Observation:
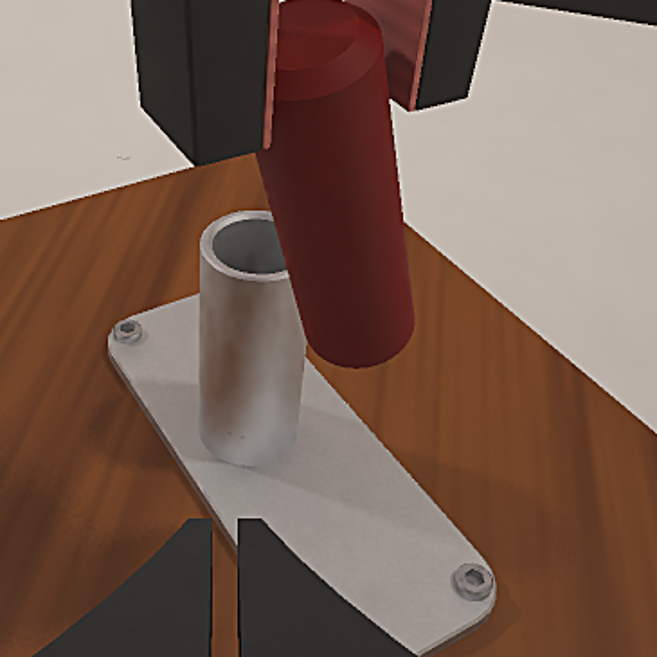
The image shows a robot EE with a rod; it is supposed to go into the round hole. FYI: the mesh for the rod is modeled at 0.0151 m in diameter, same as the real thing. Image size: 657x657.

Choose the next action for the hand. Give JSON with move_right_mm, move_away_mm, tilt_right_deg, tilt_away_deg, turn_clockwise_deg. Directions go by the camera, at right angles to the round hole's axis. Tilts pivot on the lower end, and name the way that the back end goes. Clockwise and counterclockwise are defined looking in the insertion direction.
{"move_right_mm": -16.6, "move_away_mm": 28.6, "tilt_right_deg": 12, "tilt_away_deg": 15, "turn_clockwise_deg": 0}
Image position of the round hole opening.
[258, 242]
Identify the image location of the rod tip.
[360, 328]
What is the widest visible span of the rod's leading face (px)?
81 px
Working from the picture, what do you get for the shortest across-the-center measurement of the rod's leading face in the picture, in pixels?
67 px
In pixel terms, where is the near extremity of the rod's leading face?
[360, 363]
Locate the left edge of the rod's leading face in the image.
[320, 329]
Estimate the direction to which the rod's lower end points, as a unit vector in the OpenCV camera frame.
[0.21, 0.63, 0.74]
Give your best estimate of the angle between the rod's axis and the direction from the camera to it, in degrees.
34°
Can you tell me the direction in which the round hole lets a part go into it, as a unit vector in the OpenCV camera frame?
[-0.03, 0.81, 0.59]
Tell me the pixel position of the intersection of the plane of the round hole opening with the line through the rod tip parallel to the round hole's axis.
[353, 372]
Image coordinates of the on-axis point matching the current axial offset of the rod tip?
[260, 201]
